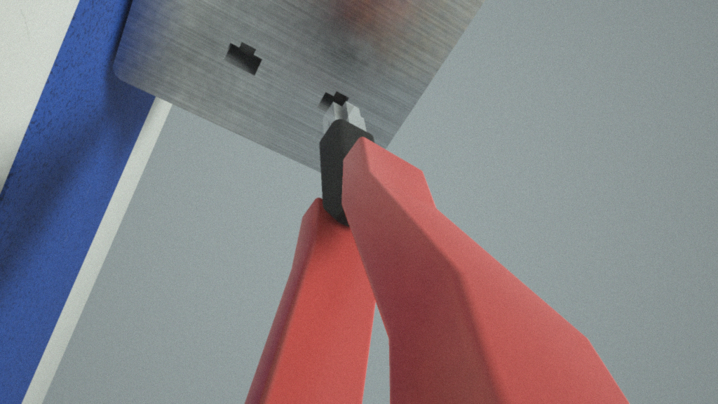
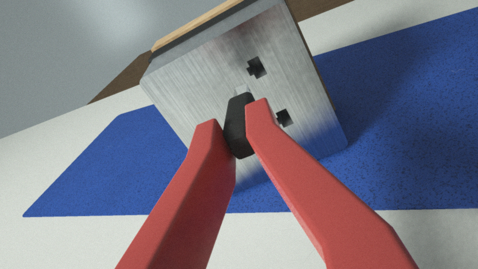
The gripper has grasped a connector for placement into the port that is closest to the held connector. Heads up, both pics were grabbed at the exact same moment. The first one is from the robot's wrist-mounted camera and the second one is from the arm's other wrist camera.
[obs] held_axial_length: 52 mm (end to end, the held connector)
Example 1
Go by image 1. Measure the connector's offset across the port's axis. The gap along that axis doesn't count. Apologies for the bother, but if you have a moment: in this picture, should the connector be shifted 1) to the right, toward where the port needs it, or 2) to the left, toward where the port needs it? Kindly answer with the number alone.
2
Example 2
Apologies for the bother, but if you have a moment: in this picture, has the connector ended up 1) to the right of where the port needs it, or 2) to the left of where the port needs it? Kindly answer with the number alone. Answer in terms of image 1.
1
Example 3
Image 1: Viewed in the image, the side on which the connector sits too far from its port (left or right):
Right
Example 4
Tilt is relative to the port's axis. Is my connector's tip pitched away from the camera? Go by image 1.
No.
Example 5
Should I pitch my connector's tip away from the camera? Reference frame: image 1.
Yes.
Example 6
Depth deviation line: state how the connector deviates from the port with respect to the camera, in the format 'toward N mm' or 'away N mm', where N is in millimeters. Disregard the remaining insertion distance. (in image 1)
toward 8 mm
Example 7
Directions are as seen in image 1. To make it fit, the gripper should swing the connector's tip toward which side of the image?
Right
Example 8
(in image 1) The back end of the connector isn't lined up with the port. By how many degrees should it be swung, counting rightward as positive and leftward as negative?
-4°
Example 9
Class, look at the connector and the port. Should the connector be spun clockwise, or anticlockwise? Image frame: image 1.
anticlockwise
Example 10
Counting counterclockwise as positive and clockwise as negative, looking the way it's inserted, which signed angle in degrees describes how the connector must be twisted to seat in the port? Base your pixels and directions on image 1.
3°
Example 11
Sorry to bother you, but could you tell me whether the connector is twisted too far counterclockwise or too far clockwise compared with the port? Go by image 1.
Clockwise
